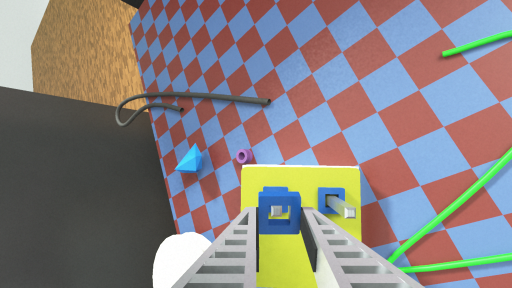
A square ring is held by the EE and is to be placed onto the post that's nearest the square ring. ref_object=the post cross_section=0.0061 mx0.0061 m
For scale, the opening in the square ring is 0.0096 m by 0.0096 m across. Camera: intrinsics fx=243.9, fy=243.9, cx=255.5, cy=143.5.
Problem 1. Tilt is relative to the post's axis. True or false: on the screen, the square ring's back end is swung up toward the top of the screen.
False
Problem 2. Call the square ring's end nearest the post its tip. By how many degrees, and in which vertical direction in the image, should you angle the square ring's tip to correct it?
18° down
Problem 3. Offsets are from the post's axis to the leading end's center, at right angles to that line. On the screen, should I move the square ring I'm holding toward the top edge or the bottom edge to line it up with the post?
bottom
